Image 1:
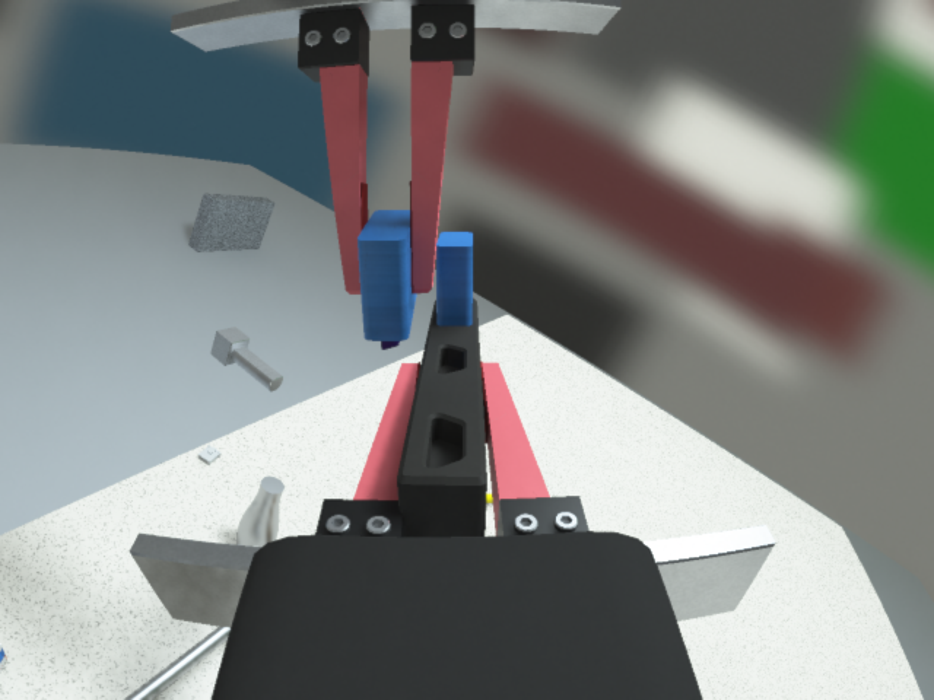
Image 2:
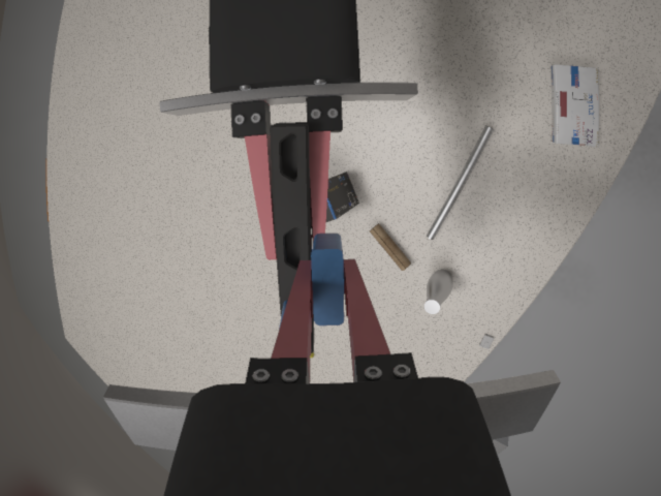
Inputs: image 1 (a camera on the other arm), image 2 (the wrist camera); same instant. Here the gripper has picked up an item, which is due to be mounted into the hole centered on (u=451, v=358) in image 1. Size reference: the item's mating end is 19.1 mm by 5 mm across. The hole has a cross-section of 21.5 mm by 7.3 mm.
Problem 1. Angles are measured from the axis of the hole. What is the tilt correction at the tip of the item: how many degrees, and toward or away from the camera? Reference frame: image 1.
7° toward the camera
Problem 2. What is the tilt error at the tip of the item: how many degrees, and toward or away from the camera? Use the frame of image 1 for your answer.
7° away from the camera
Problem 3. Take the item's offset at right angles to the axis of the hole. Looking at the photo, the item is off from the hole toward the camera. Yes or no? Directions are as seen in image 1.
No
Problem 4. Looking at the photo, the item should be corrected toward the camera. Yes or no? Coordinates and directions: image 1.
Yes
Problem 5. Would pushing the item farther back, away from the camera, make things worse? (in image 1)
Yes
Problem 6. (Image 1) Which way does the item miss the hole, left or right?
left
